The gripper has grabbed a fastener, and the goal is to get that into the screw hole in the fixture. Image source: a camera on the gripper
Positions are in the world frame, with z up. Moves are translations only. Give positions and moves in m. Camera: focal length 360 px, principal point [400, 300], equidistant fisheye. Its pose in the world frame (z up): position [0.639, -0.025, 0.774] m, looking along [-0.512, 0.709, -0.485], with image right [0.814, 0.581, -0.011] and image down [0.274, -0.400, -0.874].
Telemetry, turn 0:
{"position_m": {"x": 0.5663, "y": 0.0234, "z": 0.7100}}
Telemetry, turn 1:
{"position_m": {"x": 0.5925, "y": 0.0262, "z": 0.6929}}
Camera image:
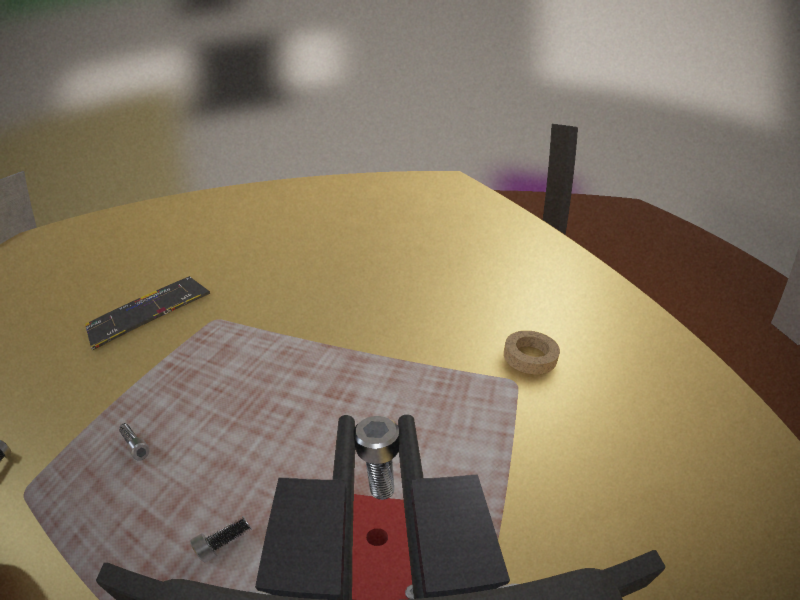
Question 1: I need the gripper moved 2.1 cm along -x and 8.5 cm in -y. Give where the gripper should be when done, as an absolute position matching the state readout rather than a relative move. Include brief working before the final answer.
Now at {"x": 0.5925, "y": 0.0262, "z": 0.6929}
Move by {"x": -0.0210, "y": -0.0850, "z": 0.0000}
x: 0.5925 - 0.0210 = 0.5715
y: 0.0262 - 0.0850 = -0.0588
z: 0.6929 + 0.0000 = 0.6929
Answer: {"x": 0.5715, "y": -0.0588, "z": 0.6929}
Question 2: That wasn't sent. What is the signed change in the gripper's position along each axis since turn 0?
{"x": 0.0262, "y": 0.0028, "z": -0.0171}
